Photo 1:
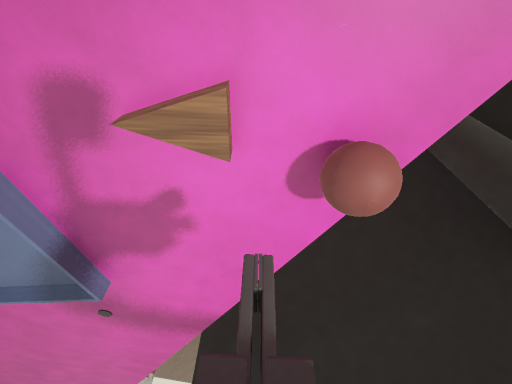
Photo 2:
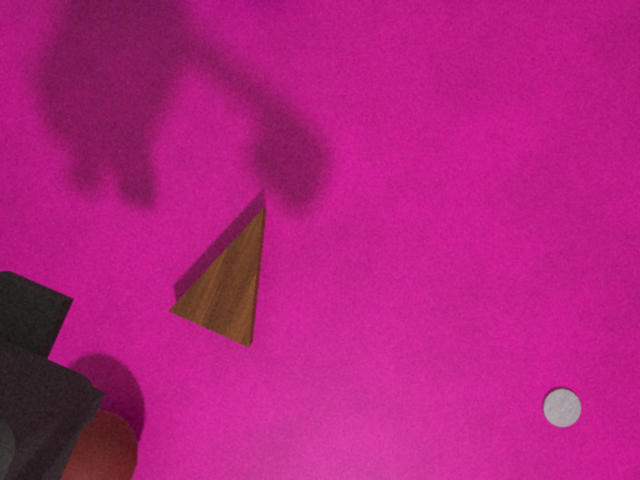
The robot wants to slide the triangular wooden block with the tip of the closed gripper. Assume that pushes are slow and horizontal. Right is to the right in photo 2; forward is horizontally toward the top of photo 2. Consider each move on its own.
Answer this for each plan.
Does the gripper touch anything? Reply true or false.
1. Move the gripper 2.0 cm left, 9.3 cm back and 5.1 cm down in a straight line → false
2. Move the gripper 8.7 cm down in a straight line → false
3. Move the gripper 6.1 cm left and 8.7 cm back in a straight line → false
